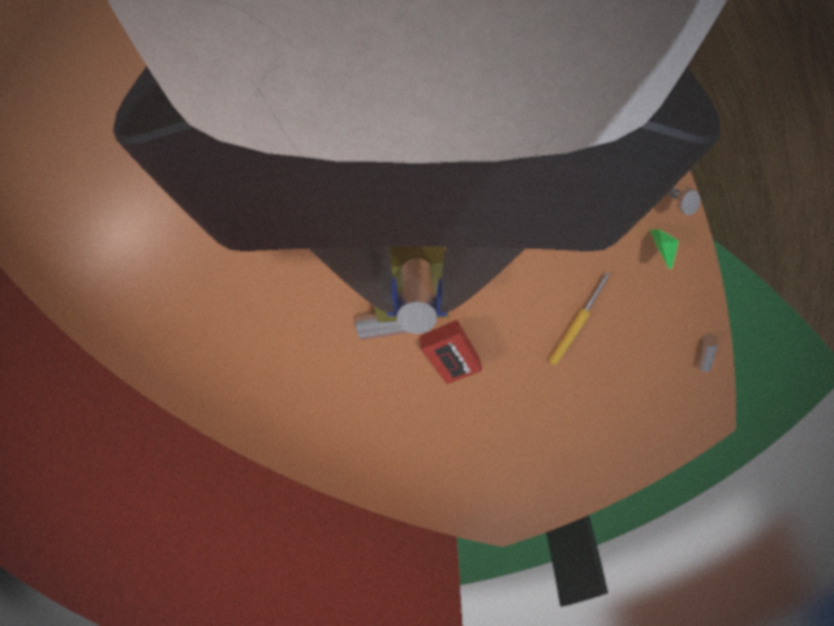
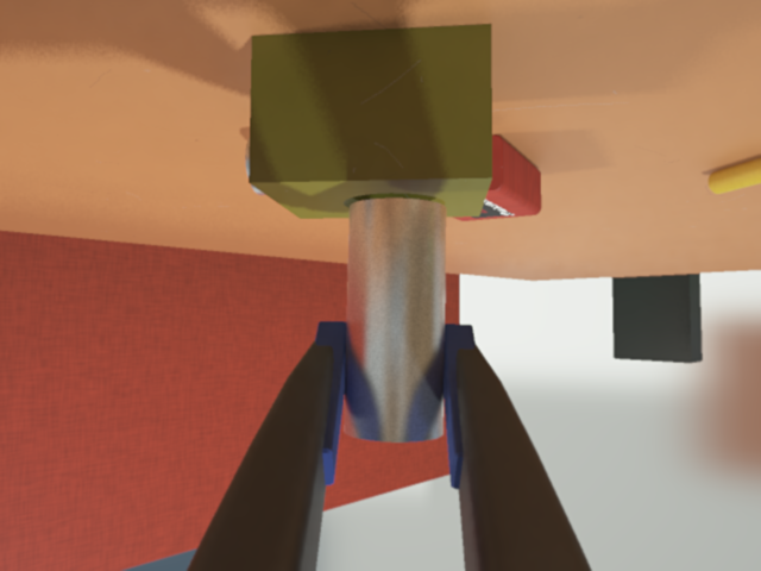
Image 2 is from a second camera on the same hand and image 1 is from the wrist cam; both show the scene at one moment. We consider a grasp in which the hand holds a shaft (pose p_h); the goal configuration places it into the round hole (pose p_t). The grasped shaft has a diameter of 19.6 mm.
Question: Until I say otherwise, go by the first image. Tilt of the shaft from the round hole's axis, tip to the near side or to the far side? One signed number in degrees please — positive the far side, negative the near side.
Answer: 0

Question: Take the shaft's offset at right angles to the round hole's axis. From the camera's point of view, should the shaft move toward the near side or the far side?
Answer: Toward the far side.

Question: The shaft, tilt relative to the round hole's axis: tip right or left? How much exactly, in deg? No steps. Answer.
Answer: Right, 1°

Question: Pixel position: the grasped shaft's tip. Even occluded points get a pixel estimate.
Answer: (417, 273)

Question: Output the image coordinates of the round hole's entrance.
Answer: (415, 297)

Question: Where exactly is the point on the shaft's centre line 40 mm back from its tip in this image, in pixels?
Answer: (417, 312)

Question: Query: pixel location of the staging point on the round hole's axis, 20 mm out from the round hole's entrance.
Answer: (416, 316)

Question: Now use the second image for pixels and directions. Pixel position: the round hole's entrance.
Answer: (394, 204)

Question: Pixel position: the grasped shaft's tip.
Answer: (397, 208)

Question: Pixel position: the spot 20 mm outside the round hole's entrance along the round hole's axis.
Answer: (393, 287)

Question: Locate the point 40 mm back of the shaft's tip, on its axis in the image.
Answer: (393, 407)

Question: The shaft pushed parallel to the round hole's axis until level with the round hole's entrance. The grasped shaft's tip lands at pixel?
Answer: (397, 183)

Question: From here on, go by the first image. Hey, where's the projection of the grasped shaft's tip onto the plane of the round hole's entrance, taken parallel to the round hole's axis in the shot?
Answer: (416, 268)
